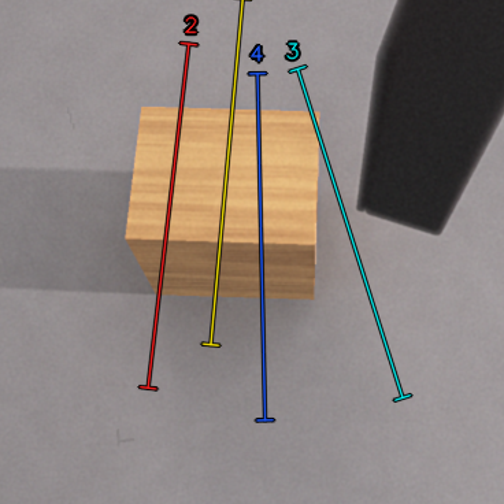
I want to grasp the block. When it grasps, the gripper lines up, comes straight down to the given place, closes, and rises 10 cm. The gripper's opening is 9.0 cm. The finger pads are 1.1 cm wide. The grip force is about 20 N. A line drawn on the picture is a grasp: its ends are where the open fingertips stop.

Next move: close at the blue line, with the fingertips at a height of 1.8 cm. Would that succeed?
Yes.
